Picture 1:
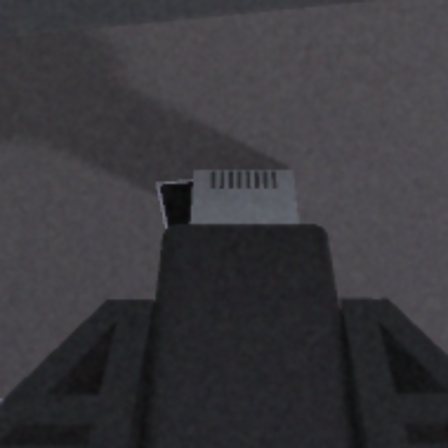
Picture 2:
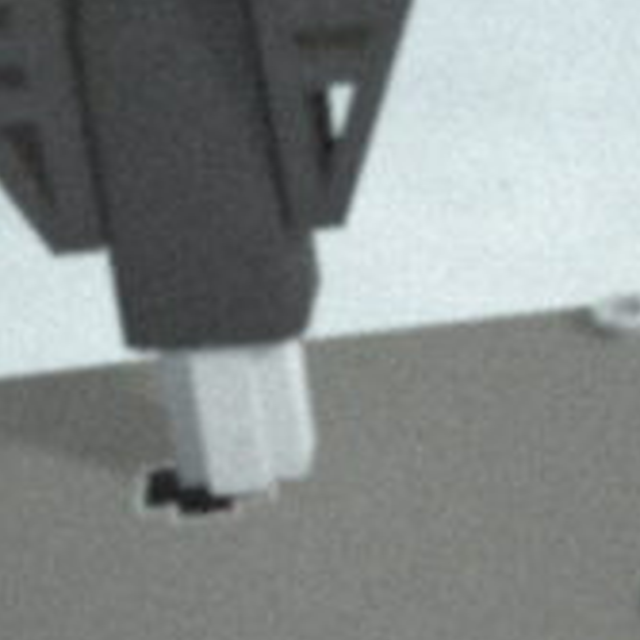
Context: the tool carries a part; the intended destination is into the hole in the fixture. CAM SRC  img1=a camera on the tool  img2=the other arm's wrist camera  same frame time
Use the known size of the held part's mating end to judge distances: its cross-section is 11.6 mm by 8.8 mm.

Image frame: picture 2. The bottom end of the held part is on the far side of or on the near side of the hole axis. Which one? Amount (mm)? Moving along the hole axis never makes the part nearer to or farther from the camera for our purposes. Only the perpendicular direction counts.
Far side, 1.1 mm

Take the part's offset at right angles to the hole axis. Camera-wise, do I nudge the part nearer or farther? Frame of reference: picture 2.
nearer

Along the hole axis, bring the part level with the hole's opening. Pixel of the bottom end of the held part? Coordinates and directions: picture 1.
(243, 190)

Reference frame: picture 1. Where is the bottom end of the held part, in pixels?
(243, 192)

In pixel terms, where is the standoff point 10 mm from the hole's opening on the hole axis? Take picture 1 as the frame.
(212, 260)

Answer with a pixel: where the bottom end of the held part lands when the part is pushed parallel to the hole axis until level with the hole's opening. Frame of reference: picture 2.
(248, 468)

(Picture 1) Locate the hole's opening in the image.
(213, 202)

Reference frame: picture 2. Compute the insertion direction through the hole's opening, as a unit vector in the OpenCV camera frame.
[0.16, 0.89, 0.43]

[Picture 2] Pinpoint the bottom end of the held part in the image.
(248, 465)

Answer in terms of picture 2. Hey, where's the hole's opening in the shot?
(207, 482)

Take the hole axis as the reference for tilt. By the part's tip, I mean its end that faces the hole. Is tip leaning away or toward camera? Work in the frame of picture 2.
toward

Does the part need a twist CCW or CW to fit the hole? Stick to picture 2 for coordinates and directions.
It needs a 6° twist CCW.

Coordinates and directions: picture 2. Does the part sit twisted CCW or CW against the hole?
It sits twisted 6° CW.

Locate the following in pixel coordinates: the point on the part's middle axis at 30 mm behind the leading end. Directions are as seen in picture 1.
(247, 385)

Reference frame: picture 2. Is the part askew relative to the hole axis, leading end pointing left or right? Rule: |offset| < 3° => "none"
none

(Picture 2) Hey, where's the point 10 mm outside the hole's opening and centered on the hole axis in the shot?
(190, 388)

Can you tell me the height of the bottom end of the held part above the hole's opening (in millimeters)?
0.4 mm
